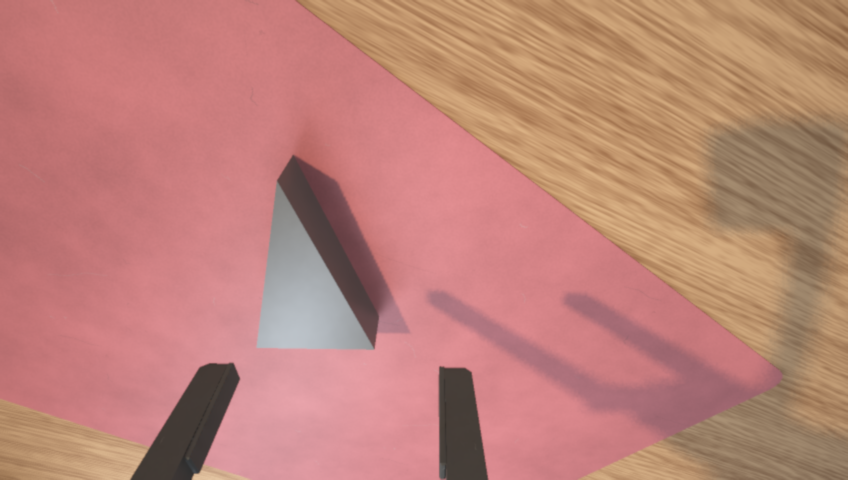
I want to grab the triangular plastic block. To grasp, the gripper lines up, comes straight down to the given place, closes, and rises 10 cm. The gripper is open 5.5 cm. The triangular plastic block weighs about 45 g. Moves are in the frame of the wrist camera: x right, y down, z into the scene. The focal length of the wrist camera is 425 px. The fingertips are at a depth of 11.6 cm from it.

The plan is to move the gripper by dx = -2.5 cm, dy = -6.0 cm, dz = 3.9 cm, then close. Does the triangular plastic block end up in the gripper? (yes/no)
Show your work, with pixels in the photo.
Open fingertips: [215, 172] and [365, 174]
Their height above the table: 1.0 cm
Way in: clear.
The fingers overlap it by 1.1 cm from their tips.
Width at the pads: 0.3 cm
Once gripped, the pads press on it about 15° from head-on.
Weight: about 45 g
Center of mass: [310, 286], 5.5 cm horizontally from the middle of where it's gripped
The pads can hold that.
Answer: yes

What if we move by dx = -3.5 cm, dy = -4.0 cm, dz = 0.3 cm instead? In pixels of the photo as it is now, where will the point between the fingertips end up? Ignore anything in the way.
[215, 226]

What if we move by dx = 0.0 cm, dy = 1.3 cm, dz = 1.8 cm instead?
[349, 394]
